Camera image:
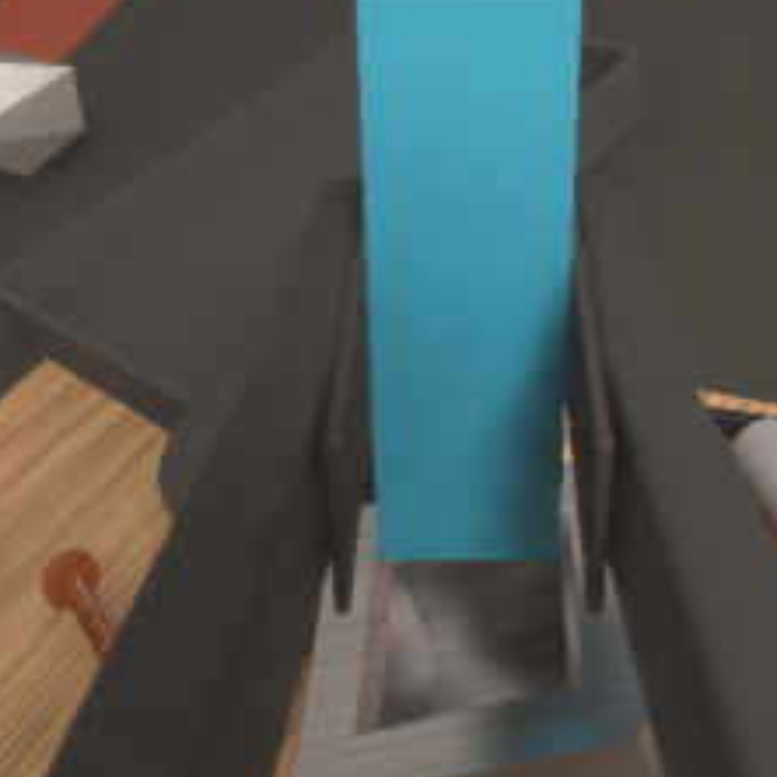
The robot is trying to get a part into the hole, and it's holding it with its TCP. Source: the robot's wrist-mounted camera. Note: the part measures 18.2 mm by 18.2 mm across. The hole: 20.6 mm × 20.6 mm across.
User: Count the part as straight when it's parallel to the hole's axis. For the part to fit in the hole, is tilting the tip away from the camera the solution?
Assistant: No

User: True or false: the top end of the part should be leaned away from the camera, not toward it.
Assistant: True

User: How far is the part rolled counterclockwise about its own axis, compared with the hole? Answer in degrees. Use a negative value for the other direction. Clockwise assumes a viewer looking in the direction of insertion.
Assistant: 1

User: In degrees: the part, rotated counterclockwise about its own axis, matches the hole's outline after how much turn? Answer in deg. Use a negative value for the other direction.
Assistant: -1

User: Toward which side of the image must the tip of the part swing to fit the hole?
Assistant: Right

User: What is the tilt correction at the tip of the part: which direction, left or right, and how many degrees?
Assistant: Right, 16°

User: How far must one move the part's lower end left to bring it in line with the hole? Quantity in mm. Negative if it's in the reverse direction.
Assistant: 5

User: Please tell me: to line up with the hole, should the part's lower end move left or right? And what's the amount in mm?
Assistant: Left, 5 mm

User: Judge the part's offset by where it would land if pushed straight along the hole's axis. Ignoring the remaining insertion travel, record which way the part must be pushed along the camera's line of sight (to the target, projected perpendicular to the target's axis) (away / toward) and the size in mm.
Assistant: Toward, 1 mm

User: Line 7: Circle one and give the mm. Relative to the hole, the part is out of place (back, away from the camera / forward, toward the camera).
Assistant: Back, away from the camera, 1 mm
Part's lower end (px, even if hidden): (468, 496)
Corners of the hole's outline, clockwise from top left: (388, 551), (554, 514), (564, 676), (373, 715)
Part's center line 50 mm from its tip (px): (469, 82)
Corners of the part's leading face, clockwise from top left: (397, 440), (540, 440), (549, 560), (388, 560)
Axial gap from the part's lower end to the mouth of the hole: 13 mm
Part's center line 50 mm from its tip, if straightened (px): (309, 104)
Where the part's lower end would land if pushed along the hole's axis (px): (504, 583)
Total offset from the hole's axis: 5 mm
